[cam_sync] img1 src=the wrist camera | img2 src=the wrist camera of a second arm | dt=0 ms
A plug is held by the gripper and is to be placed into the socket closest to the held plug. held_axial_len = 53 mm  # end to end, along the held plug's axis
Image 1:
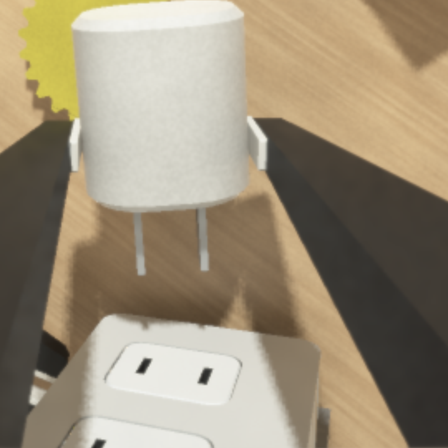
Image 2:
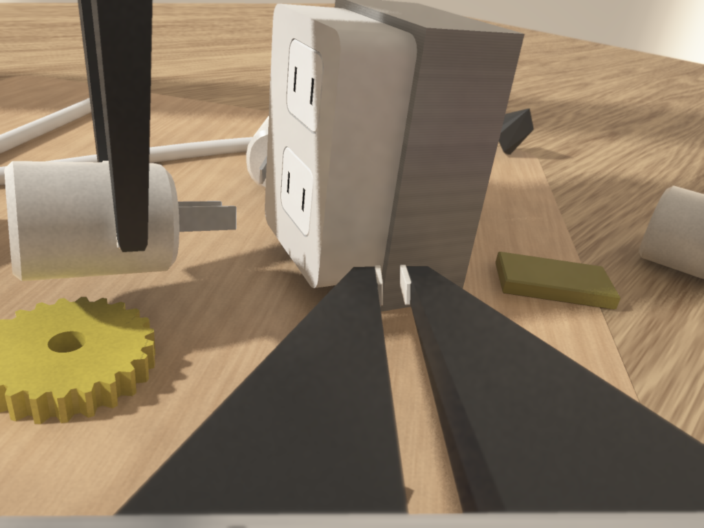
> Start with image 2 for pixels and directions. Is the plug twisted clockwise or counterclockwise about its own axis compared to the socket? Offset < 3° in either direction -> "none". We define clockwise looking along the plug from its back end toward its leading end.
Counterclockwise

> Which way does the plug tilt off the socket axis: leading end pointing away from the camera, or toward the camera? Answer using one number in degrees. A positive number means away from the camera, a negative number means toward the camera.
5

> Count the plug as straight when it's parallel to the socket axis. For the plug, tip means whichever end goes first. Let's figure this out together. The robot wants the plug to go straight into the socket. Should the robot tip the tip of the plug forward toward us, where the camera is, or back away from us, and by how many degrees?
Forward toward us, 5 degrees.

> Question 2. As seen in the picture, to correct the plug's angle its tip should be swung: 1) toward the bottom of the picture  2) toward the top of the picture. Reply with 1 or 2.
2
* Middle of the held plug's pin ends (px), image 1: (172, 267)
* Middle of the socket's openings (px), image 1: (174, 370)
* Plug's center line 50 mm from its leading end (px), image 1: (157, 23)
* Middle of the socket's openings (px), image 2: (295, 191)
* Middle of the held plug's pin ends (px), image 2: (228, 214)
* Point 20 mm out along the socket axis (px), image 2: (227, 195)
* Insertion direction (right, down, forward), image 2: [0.90, -0.11, 0.41]
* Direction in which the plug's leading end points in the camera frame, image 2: [0.87, -0.07, 0.49]
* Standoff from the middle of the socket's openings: 20.0 mm
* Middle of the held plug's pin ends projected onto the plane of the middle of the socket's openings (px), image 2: (296, 209)
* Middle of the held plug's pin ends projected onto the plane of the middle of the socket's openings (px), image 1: (170, 358)

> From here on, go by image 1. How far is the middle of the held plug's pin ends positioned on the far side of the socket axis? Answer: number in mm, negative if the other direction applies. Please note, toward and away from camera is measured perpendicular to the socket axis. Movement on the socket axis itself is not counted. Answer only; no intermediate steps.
5.2

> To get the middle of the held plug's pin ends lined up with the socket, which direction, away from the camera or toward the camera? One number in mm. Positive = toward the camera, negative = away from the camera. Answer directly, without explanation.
5.2
